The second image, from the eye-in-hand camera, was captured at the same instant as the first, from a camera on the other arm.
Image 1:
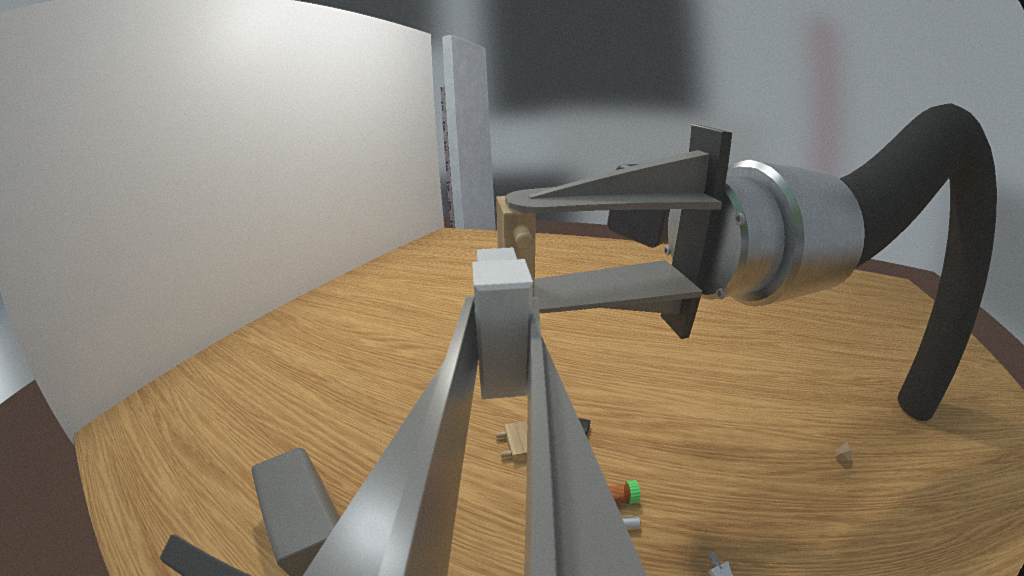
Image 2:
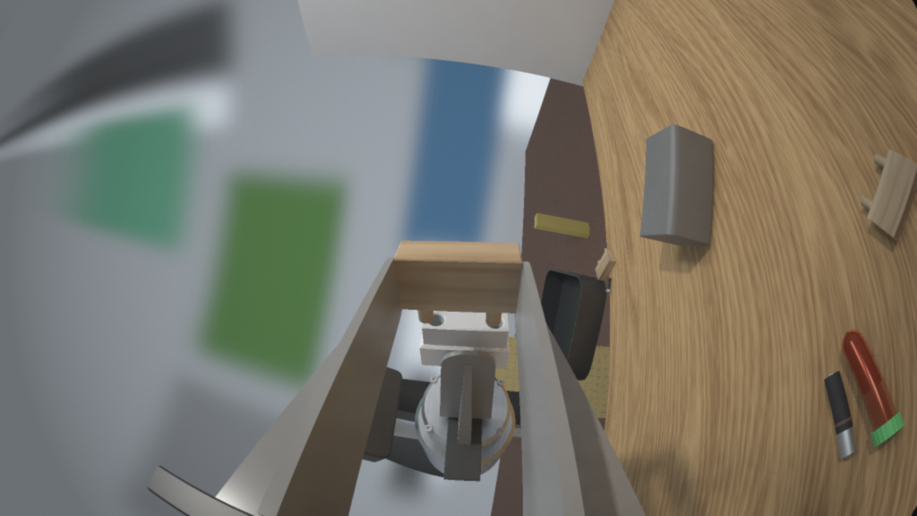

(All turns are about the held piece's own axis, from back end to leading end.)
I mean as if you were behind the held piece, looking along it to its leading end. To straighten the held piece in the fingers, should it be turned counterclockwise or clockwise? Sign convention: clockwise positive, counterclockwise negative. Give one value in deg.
0
